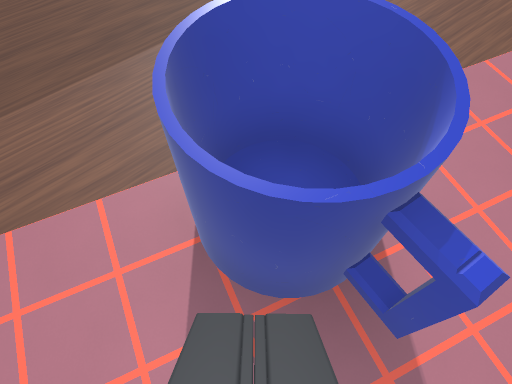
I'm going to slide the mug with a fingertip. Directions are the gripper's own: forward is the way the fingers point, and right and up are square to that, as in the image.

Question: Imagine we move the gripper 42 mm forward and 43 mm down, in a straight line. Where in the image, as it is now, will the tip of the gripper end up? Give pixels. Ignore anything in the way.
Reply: (253, 375)

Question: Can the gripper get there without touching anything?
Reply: Yes.
